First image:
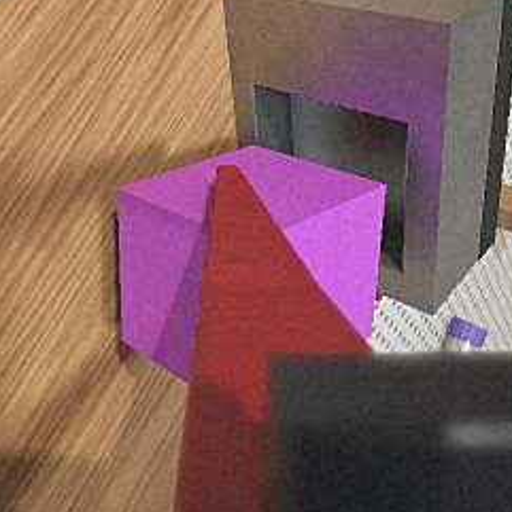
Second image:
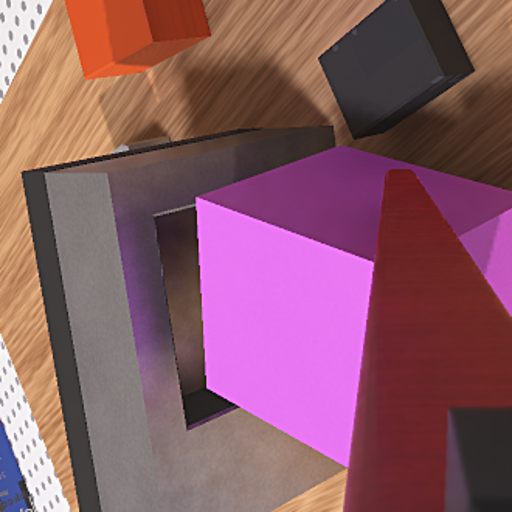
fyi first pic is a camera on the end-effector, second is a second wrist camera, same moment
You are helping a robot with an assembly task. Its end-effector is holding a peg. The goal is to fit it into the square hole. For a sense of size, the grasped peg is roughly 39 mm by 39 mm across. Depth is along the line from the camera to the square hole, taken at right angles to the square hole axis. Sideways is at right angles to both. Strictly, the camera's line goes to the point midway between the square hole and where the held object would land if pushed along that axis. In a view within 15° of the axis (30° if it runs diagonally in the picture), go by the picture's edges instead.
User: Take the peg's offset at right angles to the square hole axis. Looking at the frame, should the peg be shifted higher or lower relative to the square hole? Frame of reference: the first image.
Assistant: Higher
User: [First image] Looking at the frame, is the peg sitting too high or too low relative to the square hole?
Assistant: Too low
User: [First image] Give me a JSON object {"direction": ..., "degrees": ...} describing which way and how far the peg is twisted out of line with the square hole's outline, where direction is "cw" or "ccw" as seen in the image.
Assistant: {"direction": "ccw", "degrees": 4}
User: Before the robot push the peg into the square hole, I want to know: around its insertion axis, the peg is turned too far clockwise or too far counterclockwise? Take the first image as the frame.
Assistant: Too far counterclockwise
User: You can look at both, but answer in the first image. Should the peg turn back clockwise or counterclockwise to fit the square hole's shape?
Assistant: clockwise
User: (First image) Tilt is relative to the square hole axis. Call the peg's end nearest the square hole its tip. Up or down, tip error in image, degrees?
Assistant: Down 12°
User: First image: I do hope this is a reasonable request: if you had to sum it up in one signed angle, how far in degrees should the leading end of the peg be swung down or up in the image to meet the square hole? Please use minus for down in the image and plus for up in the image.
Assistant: +12°
